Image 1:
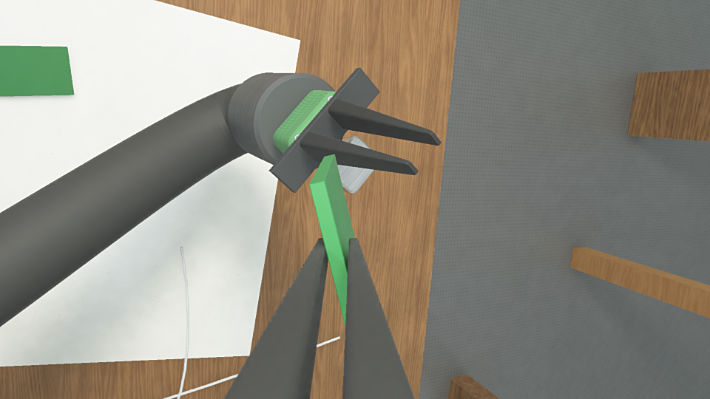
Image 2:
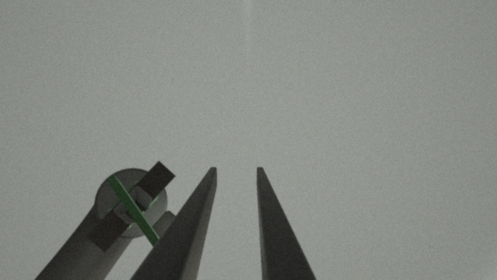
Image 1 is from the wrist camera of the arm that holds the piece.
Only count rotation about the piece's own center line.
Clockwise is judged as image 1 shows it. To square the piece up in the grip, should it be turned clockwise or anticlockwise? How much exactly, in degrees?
Clockwise, 13 degrees
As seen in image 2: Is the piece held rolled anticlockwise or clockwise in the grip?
Clockwise
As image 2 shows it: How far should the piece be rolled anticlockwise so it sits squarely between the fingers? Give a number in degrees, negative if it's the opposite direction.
+13
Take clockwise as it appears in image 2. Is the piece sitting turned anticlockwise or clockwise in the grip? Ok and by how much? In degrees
Clockwise, 13 degrees
